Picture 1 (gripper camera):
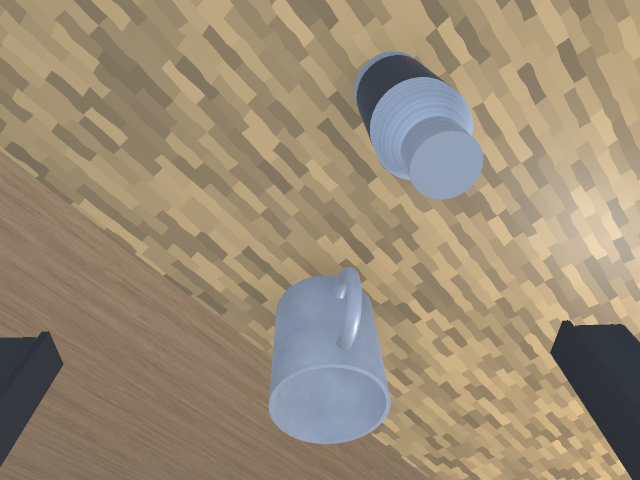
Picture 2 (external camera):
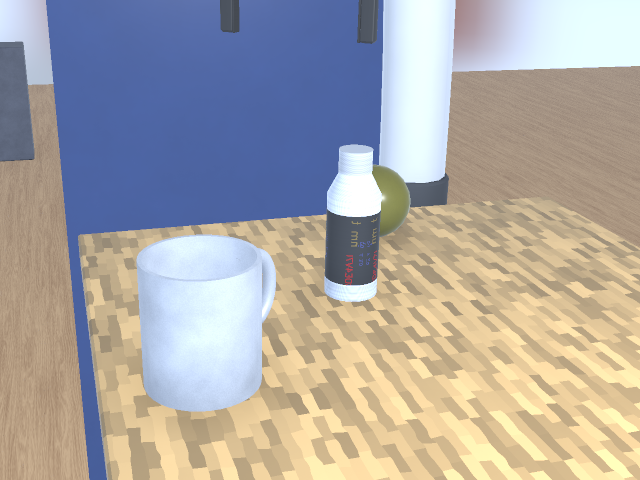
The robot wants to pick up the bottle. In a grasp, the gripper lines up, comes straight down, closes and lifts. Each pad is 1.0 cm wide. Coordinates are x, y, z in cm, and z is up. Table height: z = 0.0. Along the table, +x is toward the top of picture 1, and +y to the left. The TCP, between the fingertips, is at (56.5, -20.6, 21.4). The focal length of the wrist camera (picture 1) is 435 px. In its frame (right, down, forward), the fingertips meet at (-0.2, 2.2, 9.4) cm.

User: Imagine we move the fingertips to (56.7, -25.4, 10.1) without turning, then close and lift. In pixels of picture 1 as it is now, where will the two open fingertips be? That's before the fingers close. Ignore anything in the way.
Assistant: (295, 150) and (539, 147)

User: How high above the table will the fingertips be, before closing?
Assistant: 10.1 cm

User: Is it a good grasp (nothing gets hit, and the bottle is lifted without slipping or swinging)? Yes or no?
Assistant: Yes

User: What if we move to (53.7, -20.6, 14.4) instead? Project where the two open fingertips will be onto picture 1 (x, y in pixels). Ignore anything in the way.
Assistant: (168, 267) and (446, 262)
